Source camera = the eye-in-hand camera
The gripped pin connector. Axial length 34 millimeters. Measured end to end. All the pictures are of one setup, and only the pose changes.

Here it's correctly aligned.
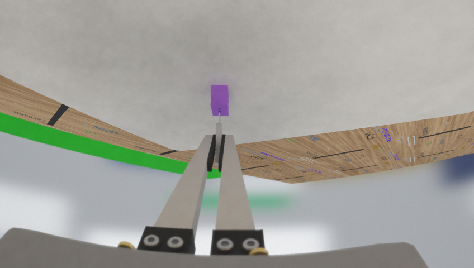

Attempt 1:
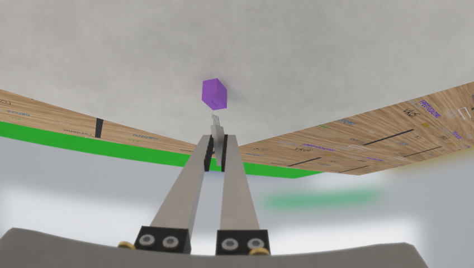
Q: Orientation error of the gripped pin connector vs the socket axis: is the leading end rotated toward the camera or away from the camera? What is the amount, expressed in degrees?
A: 5° toward

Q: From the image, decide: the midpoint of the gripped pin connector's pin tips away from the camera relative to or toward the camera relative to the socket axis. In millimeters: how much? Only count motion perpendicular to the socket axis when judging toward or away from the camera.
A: 4.8 mm toward

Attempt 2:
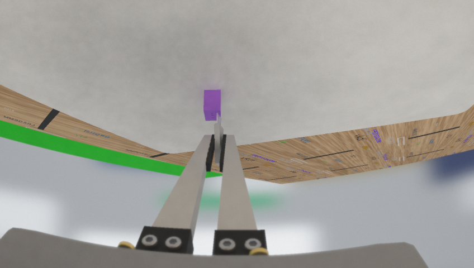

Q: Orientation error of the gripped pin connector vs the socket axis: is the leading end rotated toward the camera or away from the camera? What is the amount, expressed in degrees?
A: 0°

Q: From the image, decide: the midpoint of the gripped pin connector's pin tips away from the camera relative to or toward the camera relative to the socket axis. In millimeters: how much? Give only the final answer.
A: 1.3 mm toward
